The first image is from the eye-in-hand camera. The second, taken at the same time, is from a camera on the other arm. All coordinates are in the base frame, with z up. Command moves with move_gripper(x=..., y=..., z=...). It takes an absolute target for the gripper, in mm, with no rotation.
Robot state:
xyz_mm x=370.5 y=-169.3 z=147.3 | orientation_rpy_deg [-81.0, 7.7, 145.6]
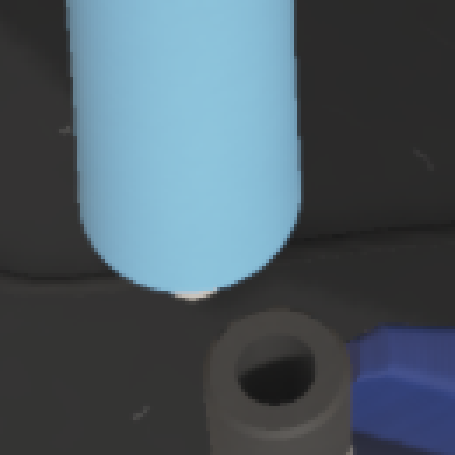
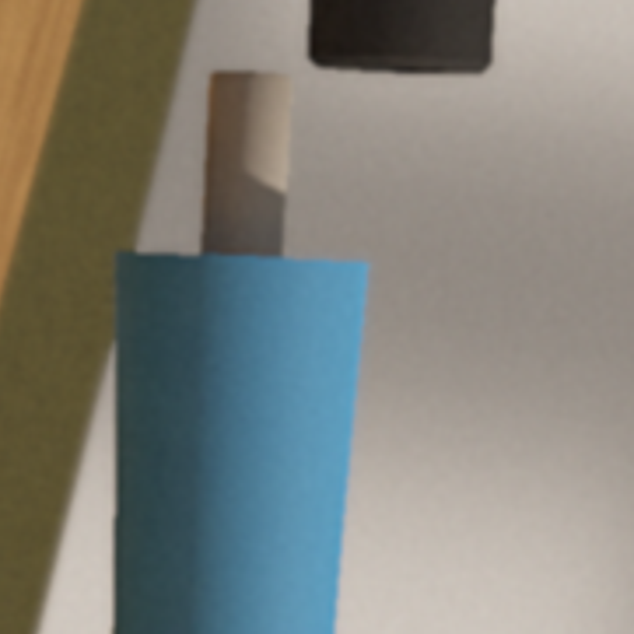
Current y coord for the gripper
-169.3
